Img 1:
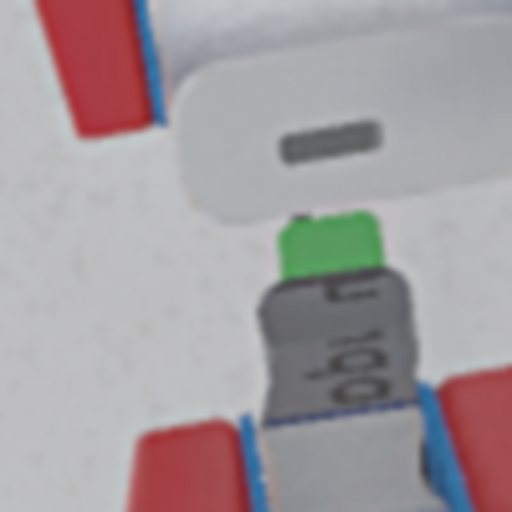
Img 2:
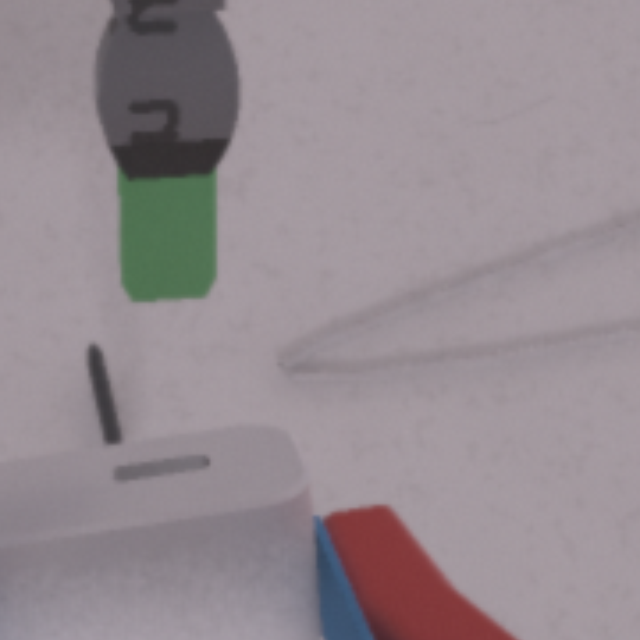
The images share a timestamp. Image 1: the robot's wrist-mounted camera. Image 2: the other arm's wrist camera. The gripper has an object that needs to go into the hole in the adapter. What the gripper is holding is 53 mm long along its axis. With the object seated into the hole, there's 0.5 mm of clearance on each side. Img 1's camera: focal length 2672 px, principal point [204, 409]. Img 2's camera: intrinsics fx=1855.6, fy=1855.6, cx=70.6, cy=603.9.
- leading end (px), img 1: [328, 224]
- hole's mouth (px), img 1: [331, 142]
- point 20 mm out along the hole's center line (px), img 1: [363, 231]
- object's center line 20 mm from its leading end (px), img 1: [339, 336]
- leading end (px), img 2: [168, 296]
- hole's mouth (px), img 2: [160, 467]
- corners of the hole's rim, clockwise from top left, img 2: [109, 467], [206, 452], [211, 467], [112, 483]
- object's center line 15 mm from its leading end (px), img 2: [166, 137]
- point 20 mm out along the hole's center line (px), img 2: [137, 278]
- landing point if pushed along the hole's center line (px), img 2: [187, 464]
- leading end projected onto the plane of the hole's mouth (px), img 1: [301, 145]
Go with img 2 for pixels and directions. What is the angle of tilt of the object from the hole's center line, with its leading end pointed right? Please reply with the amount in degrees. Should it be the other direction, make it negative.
-5
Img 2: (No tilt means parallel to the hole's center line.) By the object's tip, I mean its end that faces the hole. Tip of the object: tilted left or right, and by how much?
Left by 5°
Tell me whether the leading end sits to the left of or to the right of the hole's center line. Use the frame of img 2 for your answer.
right
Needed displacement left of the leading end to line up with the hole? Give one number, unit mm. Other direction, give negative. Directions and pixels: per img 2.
3
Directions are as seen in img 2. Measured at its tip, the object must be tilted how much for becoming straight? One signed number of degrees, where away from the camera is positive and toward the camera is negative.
+2°
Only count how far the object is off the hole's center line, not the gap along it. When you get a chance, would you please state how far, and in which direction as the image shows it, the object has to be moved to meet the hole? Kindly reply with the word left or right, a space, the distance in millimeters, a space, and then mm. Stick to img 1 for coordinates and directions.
right 3 mm
